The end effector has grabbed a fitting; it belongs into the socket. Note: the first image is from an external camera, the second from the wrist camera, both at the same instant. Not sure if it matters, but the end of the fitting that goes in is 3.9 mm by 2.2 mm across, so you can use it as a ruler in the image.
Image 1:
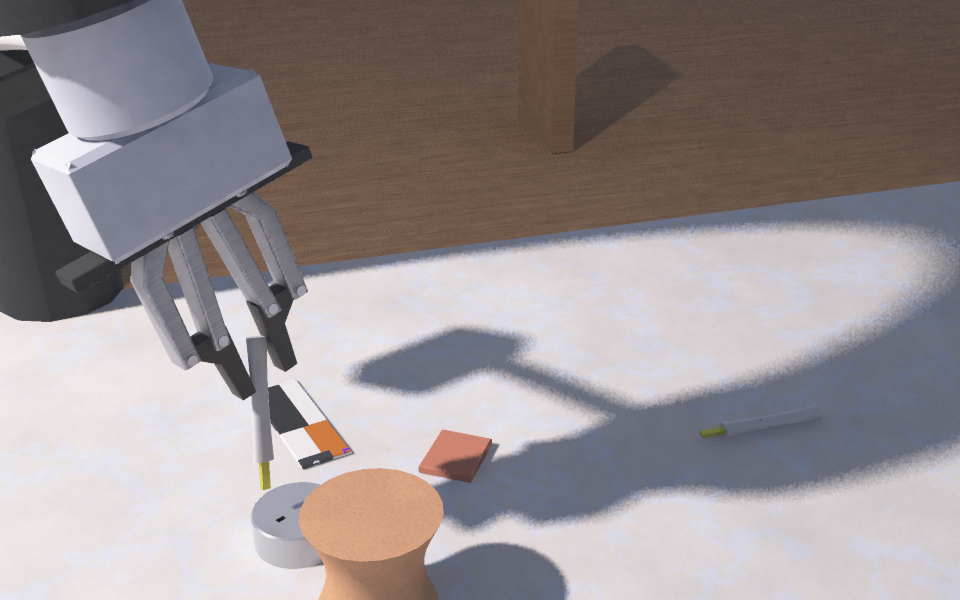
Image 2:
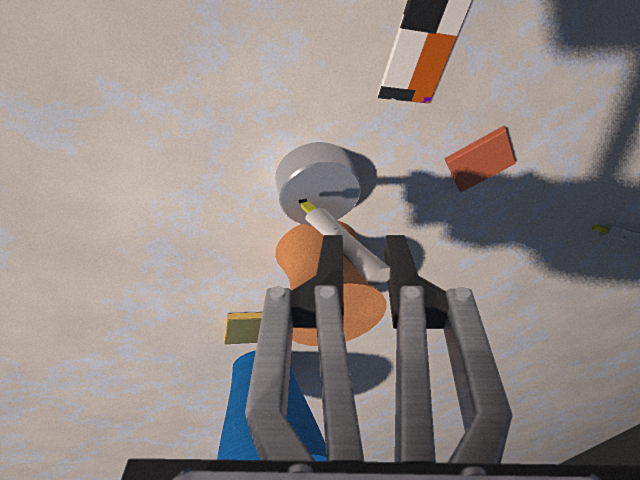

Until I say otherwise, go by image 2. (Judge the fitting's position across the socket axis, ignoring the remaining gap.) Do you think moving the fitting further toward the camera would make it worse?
Yes
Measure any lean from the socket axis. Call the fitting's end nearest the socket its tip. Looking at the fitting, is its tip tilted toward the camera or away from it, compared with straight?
away
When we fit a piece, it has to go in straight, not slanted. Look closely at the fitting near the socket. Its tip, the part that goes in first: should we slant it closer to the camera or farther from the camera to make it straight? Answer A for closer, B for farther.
A
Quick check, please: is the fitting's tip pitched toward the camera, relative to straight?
No
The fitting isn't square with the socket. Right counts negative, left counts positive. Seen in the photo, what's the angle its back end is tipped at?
-16°
